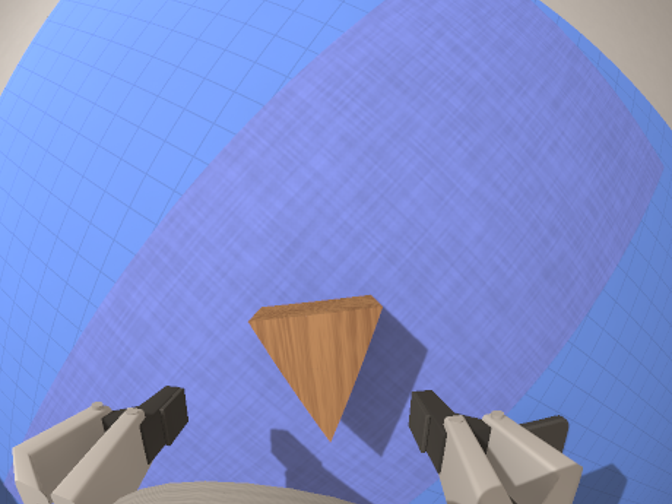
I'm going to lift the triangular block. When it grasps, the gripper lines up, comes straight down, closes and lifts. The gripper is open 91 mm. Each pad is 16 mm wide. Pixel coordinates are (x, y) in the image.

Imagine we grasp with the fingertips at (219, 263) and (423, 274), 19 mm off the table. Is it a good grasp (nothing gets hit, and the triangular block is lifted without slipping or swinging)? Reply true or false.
false
